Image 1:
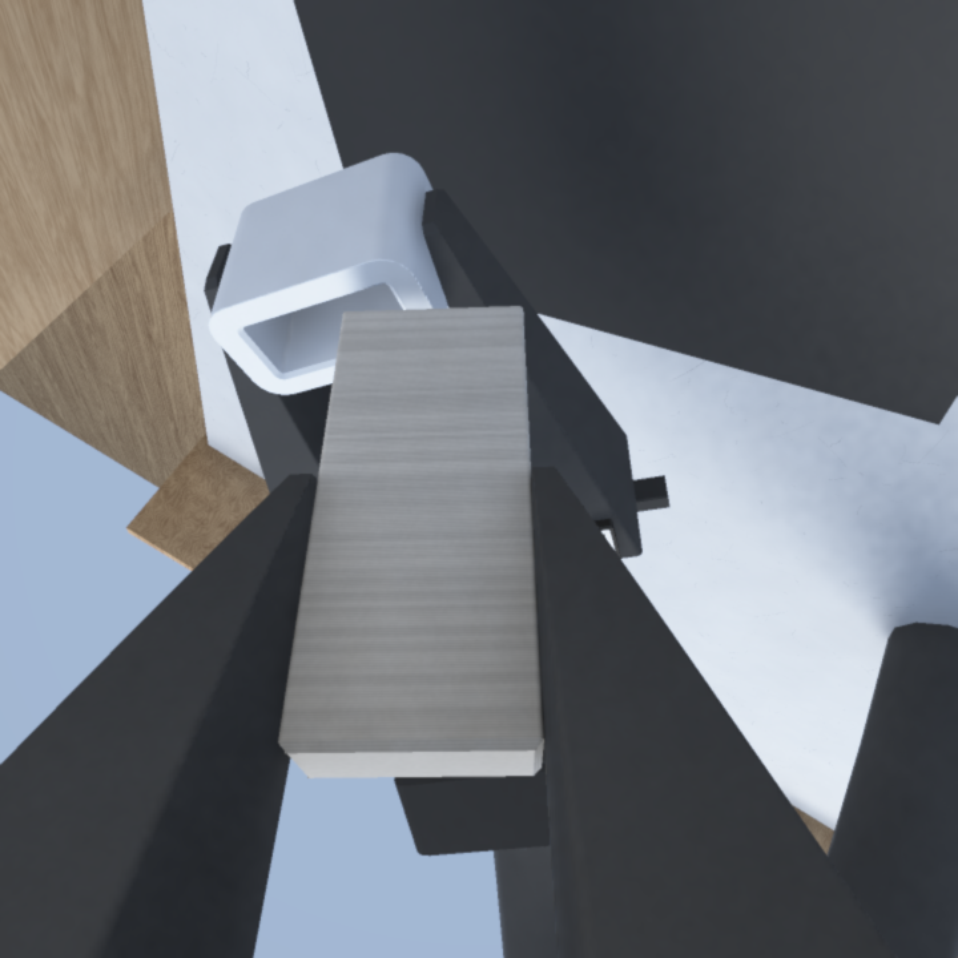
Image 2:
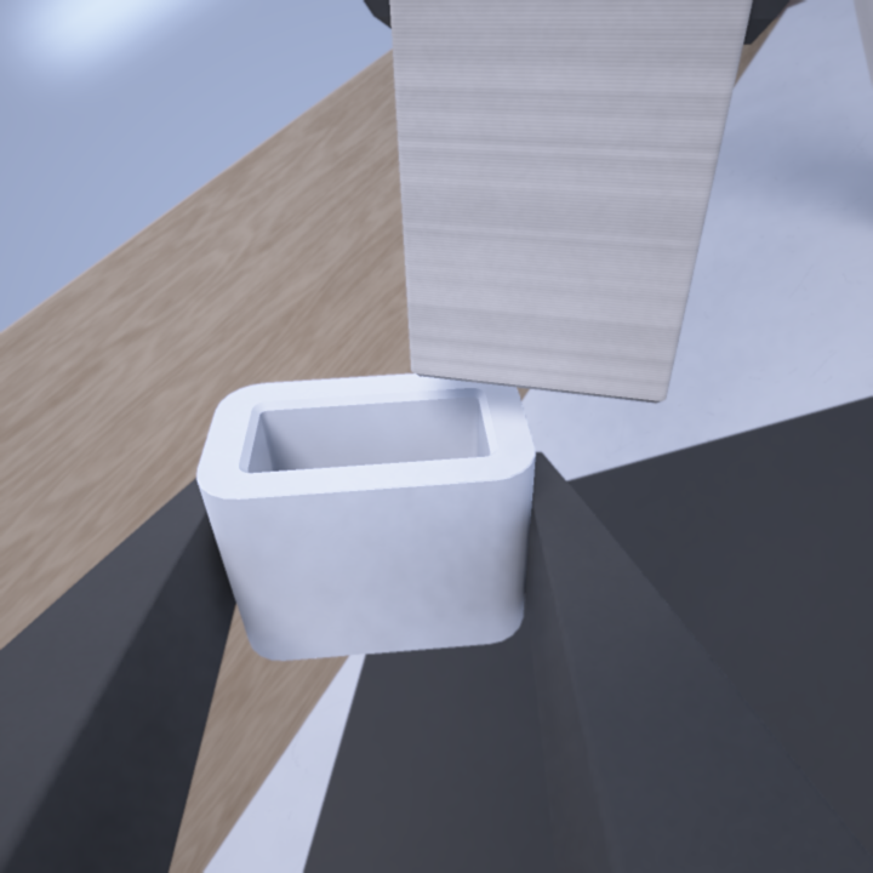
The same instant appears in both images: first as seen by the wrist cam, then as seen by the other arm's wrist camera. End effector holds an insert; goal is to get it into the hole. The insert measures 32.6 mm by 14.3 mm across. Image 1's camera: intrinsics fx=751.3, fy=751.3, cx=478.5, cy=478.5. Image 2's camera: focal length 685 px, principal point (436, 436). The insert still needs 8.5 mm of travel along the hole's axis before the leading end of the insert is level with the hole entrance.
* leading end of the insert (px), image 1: (435, 333)
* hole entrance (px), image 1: (329, 334)
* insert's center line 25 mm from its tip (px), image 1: (431, 437)
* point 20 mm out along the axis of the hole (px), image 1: (317, 409)
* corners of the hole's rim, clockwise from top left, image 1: (240, 331), (386, 285), (418, 338), (280, 377)
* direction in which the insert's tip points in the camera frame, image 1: [0.00, -0.82, 0.58]
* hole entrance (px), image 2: (369, 427)
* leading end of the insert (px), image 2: (539, 365)
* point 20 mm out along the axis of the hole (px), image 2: (355, 298)
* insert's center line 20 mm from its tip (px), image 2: (550, 220)
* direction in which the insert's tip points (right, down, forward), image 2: [0.03, 0.79, 0.61]
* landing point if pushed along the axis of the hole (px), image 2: (536, 416)
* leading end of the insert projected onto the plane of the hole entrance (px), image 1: (437, 302)

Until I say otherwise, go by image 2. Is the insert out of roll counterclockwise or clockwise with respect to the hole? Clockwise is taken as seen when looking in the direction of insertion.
clockwise

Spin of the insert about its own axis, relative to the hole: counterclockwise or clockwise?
clockwise

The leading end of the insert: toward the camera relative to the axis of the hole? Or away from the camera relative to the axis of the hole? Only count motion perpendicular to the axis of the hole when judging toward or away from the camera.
away

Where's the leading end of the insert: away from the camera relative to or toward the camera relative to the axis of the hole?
away

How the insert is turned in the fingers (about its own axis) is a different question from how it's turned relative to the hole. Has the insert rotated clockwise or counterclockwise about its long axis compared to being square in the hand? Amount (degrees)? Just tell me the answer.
0°

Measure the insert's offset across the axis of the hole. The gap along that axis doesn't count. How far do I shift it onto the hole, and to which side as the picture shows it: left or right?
23.8 mm to the left

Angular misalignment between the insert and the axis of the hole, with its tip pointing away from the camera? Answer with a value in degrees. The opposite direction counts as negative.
0
